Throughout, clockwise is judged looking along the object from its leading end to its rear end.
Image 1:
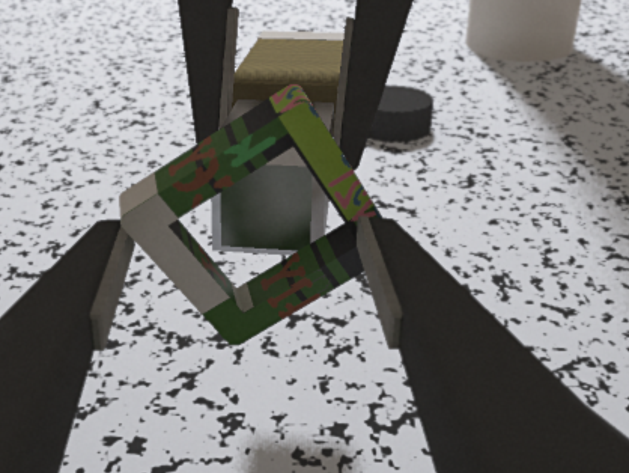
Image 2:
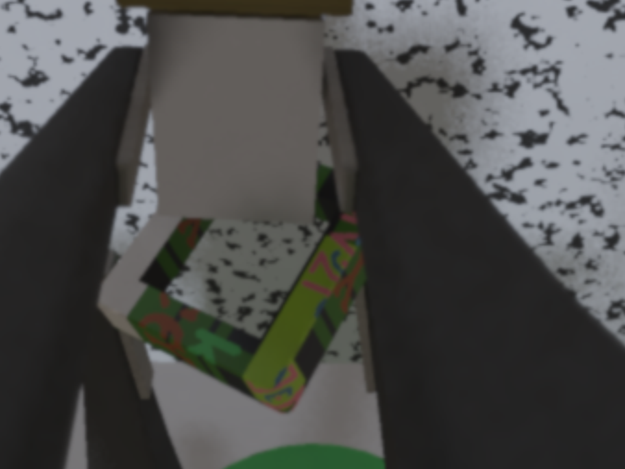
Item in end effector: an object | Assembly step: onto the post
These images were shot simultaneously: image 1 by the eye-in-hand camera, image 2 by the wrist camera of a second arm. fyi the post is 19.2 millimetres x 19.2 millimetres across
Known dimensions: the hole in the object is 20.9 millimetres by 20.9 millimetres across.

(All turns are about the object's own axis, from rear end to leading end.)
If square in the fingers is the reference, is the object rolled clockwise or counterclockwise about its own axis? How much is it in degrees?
31° clockwise
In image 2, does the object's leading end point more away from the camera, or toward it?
toward
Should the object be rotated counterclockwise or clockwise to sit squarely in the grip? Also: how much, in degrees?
31° counterclockwise
